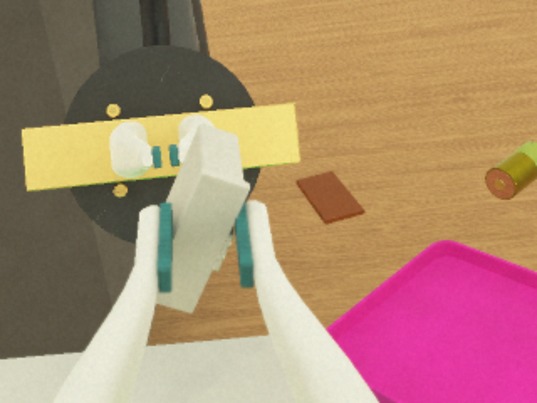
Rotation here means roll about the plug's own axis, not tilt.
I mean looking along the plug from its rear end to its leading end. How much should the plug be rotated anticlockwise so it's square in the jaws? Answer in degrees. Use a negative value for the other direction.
23

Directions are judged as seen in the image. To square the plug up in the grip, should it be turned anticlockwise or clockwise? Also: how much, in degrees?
anticlockwise, 23°
